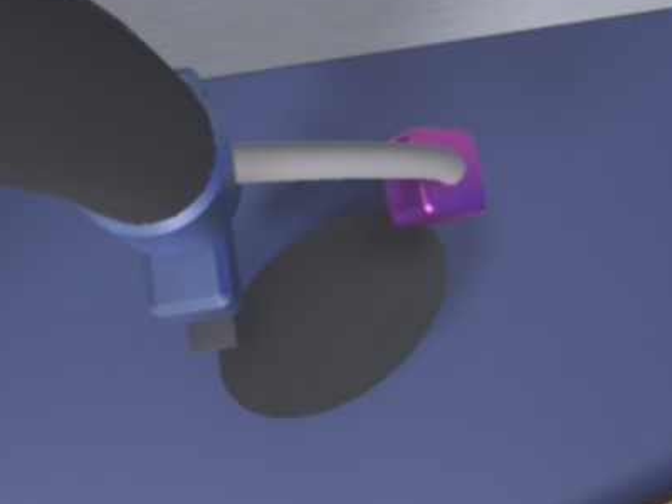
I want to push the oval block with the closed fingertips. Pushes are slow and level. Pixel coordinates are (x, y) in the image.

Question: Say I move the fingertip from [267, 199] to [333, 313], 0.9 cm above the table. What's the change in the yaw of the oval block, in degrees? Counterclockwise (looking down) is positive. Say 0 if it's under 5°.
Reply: 0

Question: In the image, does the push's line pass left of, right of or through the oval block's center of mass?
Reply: Through it

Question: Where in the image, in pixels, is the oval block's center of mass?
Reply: [333, 314]

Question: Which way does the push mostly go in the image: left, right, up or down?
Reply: down
